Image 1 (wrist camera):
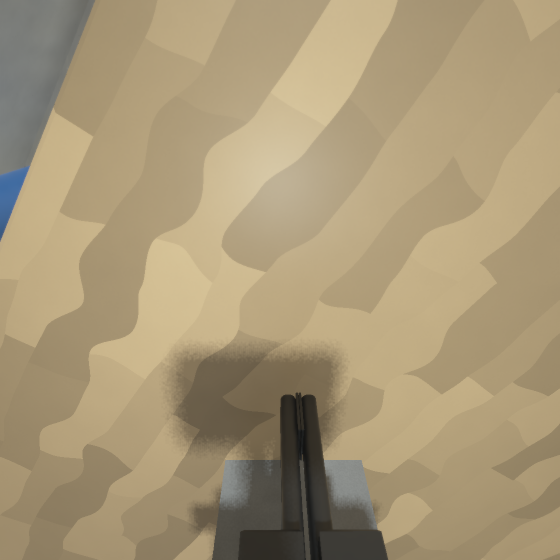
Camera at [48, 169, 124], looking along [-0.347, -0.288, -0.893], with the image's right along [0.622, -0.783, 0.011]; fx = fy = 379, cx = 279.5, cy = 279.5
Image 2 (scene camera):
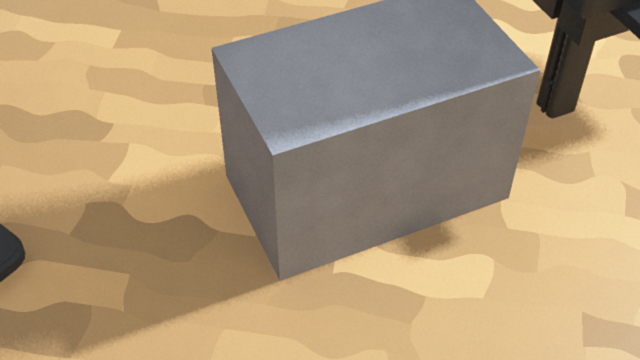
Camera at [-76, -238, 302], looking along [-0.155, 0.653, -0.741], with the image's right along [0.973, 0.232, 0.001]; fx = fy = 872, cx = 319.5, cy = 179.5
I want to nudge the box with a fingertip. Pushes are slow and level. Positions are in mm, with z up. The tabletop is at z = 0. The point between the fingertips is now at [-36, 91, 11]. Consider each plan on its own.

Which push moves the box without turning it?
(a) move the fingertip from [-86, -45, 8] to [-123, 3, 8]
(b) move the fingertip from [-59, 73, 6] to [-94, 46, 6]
(b)
